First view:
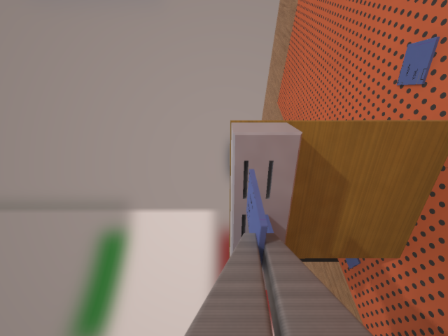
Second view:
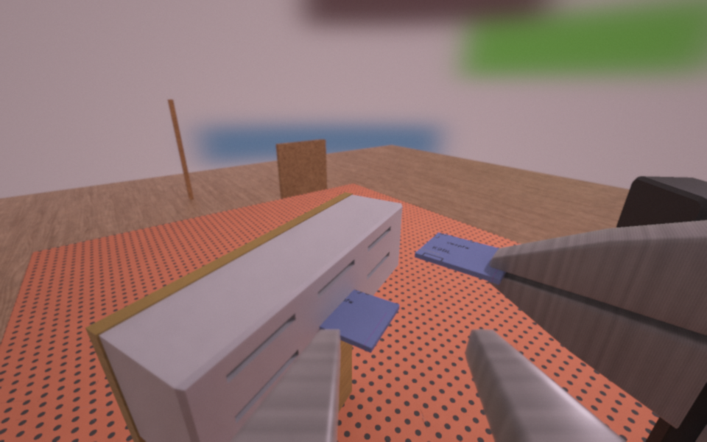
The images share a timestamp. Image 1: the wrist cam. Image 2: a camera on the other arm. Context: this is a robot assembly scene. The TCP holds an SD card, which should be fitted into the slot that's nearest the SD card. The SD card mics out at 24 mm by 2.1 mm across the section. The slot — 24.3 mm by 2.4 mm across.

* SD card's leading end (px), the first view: (249, 191)
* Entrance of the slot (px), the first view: (245, 180)
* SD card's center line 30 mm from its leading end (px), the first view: (259, 247)
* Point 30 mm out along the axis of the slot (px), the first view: (252, 212)
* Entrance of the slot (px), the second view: (380, 238)
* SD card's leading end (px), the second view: (427, 243)
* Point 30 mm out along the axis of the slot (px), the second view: (448, 254)
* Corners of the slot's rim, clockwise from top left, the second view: (367, 246), (390, 225), (390, 230), (367, 252)
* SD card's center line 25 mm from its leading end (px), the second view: (488, 261)
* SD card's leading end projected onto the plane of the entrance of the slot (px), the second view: (384, 234)
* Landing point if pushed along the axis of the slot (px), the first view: (245, 173)
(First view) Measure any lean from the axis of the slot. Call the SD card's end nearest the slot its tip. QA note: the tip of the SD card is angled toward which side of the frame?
Right
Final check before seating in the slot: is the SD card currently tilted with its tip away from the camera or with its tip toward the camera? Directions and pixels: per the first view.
It is tilted with its tip 7° toward the camera.
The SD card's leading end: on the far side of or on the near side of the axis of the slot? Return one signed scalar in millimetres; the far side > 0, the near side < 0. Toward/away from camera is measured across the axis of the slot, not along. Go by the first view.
-4.6
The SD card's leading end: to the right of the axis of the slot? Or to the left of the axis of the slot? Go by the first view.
Right
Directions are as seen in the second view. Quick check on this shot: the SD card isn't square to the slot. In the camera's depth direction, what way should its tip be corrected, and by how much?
Toward the camera, 7°
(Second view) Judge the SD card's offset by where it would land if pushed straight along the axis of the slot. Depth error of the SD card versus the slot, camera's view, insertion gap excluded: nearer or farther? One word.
farther
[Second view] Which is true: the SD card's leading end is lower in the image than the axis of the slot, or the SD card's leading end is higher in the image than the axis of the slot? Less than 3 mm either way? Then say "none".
none
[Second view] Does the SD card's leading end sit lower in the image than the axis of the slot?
No
